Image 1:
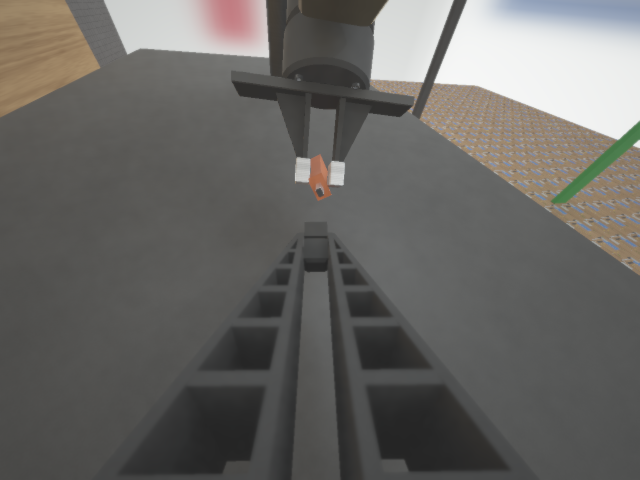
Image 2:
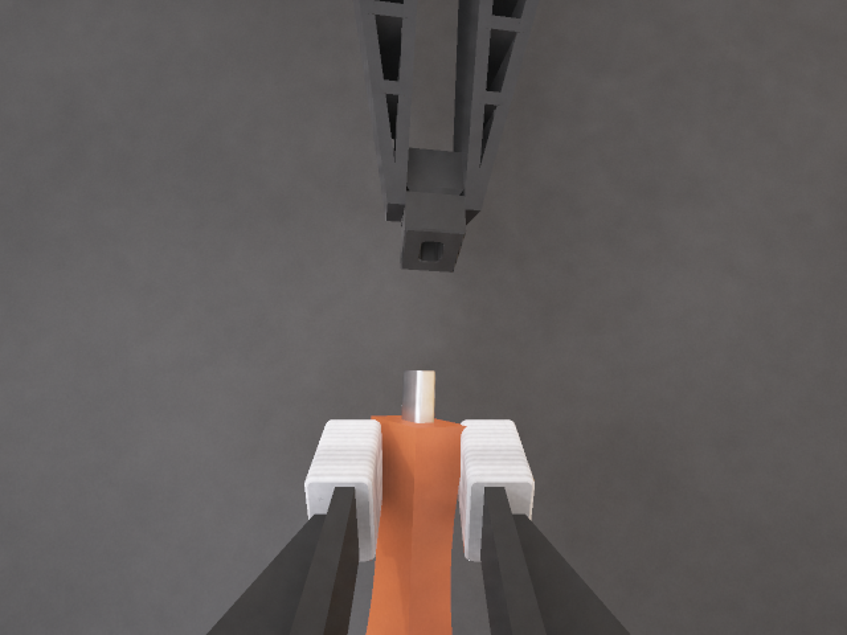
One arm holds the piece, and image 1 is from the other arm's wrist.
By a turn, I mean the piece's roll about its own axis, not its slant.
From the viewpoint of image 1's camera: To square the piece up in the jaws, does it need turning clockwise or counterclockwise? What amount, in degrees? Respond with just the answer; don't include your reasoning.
Clockwise, 31°
